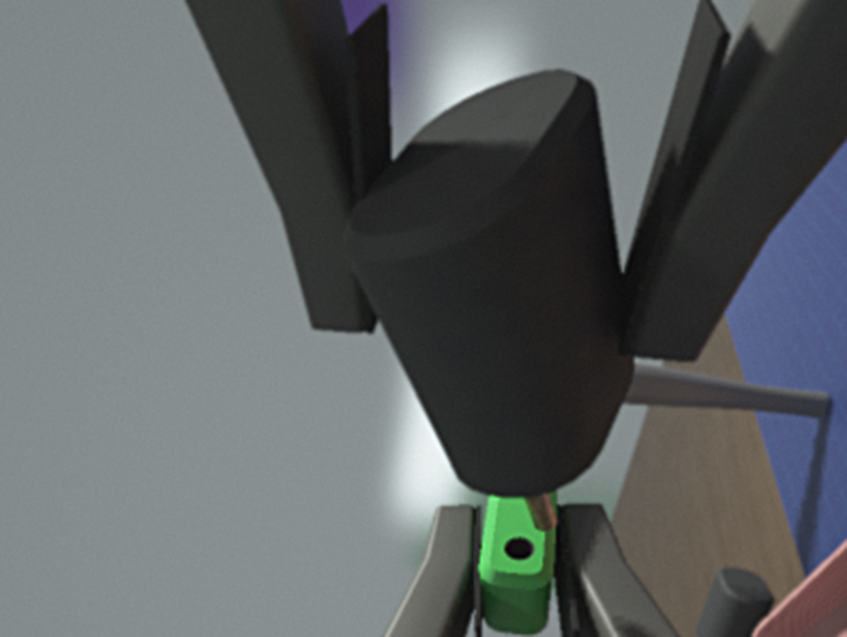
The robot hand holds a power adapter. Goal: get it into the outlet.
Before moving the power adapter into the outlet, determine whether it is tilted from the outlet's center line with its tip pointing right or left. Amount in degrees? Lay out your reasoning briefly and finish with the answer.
Tip at (562, 485)
50 mm back along its center line: (493, 256)
If it were straight, that would be at (588, 229)
The difference has a component of 93.7 px left
At about 7.66 px/mm, that's 93.7 / 7.66 = 12.2 mm
Its rear end leans asin(12.2 / 50) = 14° that way, so its tip points right
Final answer: Right, 14°
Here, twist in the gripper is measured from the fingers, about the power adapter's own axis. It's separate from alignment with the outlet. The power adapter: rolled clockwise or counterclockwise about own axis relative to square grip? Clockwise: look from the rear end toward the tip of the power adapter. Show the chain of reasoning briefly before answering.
Across its tip, its midline runs from (552, 484) to (573, 486)
Square in the fingers, that would run from (552, 486) to (573, 484)
So it's rolled about 17° clockwise
Final answer: Clockwise
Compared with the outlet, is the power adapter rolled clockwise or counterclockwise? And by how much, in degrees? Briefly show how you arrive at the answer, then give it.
Across its tip, its midline runs from (552, 484) to (573, 486)
Matched to the outlet, that would run from (552, 486) to (573, 484)
So it's rolled about 18° clockwise
Final answer: Clockwise, 18°
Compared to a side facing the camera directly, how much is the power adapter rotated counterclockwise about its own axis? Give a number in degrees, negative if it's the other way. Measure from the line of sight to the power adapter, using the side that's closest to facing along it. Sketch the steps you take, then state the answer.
Across its tip, its midline runs from (552, 484) to (573, 486)
Square to the camera, that would run from (552, 488) to (573, 482)
So it's rolled about 32° clockwise
Final answer: -32
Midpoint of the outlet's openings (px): (522, 512)
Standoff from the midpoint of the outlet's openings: 7.9 mm
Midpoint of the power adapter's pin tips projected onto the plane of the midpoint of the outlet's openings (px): (560, 511)
